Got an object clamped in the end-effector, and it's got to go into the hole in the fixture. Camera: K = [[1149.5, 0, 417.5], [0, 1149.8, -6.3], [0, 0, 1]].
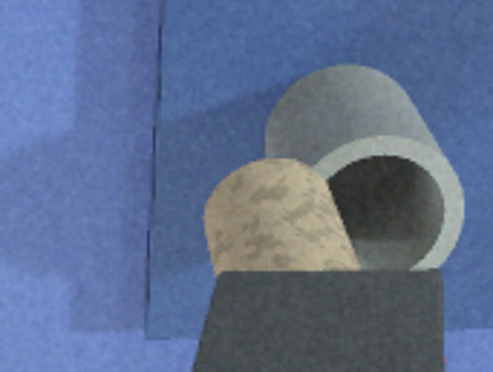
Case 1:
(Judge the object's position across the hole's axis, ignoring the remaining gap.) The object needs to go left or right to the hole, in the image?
Right
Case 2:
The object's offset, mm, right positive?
-13 mm
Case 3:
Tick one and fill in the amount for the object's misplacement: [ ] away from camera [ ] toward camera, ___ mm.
Toward camera, 12 mm
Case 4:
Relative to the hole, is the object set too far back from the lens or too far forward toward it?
Too far forward toward the lens, 12 mm.
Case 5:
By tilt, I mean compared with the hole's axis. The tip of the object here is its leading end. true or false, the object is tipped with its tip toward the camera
true
